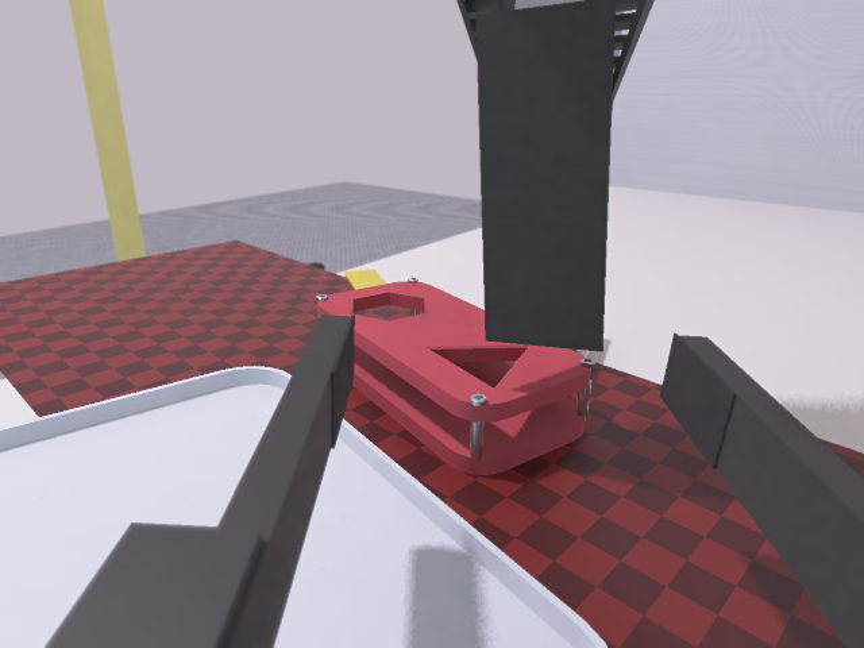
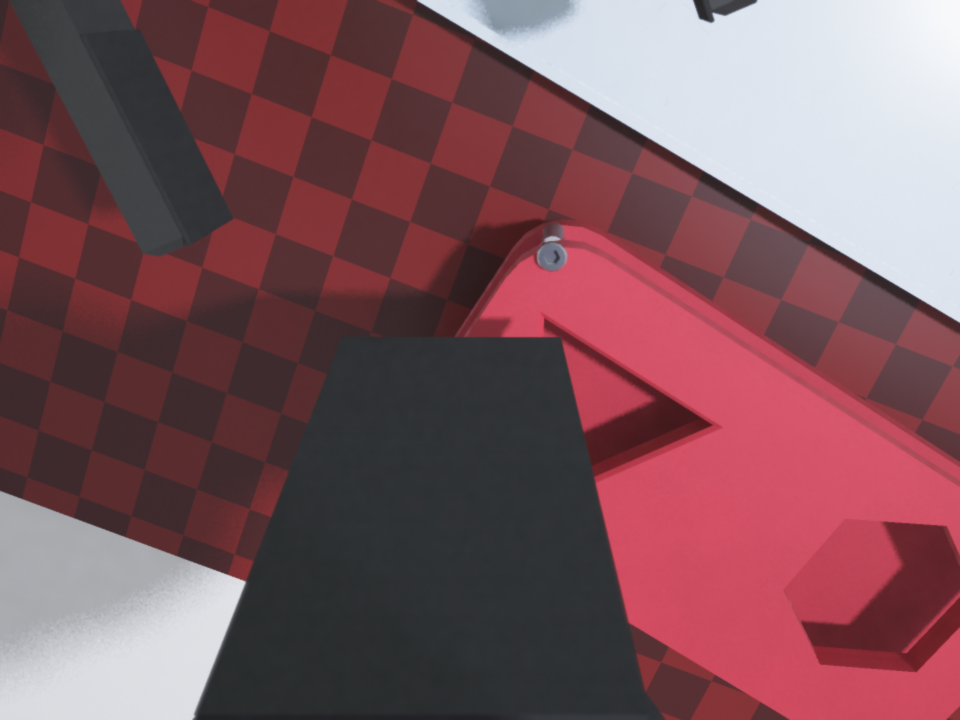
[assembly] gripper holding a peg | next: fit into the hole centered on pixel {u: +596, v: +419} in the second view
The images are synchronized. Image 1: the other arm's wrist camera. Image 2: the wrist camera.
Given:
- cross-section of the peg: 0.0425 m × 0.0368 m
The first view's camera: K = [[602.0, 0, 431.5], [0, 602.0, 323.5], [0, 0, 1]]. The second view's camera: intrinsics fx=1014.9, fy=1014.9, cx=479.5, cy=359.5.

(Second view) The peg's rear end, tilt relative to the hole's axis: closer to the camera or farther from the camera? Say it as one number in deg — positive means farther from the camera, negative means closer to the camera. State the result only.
1
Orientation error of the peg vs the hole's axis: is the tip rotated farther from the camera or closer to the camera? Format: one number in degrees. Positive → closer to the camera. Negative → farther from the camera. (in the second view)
1
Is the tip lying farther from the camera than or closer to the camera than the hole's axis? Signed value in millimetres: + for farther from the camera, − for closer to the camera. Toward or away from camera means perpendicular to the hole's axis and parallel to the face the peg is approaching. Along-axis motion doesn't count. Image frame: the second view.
-9.9
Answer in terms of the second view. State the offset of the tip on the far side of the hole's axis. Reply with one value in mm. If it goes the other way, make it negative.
-9.9
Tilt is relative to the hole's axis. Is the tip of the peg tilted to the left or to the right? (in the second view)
The tip is tilted to the left.
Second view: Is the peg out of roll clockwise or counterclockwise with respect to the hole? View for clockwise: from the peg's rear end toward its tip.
Counterclockwise
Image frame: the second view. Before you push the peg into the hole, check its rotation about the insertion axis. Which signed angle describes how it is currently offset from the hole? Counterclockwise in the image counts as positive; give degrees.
+32°
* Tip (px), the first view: (549, 335)
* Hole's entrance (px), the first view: (483, 358)
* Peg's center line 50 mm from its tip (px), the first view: (550, 200)
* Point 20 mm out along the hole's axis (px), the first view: (485, 314)
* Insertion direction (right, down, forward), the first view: [-0.01, 0.93, 0.37]
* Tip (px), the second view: (451, 395)
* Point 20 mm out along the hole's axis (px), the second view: (598, 456)
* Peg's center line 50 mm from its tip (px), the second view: (443, 519)
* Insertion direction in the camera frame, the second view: [0.08, -0.32, 0.94]
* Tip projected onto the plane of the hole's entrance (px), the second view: (462, 361)
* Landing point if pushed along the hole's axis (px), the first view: (545, 384)
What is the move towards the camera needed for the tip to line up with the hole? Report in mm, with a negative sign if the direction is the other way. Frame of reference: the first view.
-19.4
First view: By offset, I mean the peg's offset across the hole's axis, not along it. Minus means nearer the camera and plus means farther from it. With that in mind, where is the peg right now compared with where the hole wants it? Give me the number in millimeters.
-19.4 mm
